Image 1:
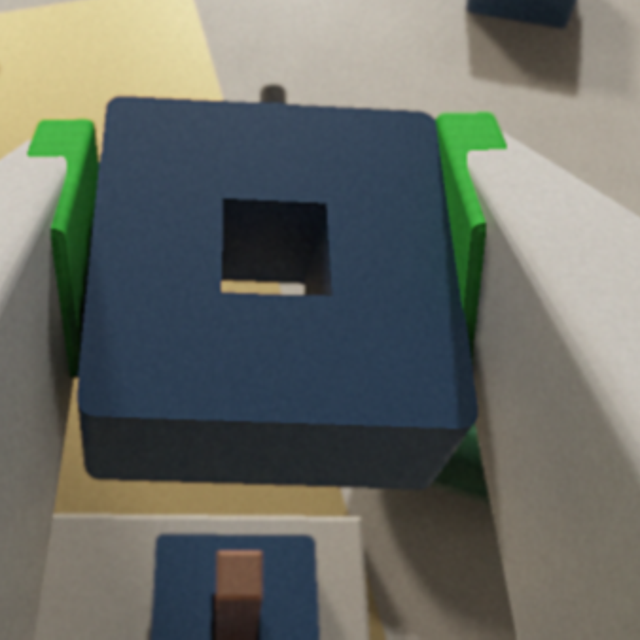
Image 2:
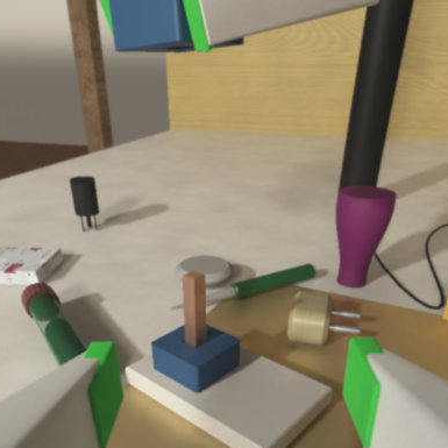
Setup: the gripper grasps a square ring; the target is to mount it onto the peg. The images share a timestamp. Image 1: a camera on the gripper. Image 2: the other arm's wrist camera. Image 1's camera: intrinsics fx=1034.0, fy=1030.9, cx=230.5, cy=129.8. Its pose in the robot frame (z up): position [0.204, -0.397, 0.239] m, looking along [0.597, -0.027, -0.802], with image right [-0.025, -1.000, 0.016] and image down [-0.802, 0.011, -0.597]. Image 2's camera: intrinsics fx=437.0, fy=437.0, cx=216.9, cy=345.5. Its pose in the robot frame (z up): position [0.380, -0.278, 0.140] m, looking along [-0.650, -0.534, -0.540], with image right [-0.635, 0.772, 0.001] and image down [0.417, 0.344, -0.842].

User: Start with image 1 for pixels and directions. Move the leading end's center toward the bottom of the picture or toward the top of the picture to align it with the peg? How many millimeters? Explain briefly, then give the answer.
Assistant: Leading end at (258, 324), peg at (239, 574)
Gap along the axis ≈ 84.1 mm
Pushed straight on, it lands at (239, 552)
Its miss has a component of 21.7 px toward the top of the picture
Scale that way ≈ 6.43 px/mm
Offset = 21.7 / 6.43 = 3.4 mm
Answer: 3.4 mm down
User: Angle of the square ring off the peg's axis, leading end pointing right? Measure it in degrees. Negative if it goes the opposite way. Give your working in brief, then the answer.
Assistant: Leading end at (258, 324)
10 mm back along its center line: (269, 276)
If it were straight, that would be at (262, 276)
The difference has a component of 6.8 px right
At about 10.95 px/mm, that's 6.8 / 10.95 = 0.6 mm
Its top leans asin(0.6 / 10) = 3° that way, so its leading end points left
Answer: -3
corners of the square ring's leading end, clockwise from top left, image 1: (109, 184), (401, 197), (435, 491), (82, 480)
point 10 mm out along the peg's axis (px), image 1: (241, 557)
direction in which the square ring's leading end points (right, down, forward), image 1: [-0.08, 0.60, 0.80]
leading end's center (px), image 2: (180, 47)
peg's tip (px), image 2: (193, 274)
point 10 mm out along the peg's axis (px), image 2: (193, 253)
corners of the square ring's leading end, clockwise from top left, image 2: (113, 51), (179, 41), (245, 44), (180, 52)
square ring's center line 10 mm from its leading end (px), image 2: (177, 11)
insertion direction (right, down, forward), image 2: [0.00, 0.84, 0.54]
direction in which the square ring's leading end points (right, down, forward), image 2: [0.05, 0.86, 0.51]
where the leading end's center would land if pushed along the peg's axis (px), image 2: (188, 277)
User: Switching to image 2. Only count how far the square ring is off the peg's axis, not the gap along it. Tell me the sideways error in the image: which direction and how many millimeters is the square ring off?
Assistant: Left, 2.4 mm
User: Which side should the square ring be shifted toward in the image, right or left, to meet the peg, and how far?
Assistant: Right, 2.4 mm
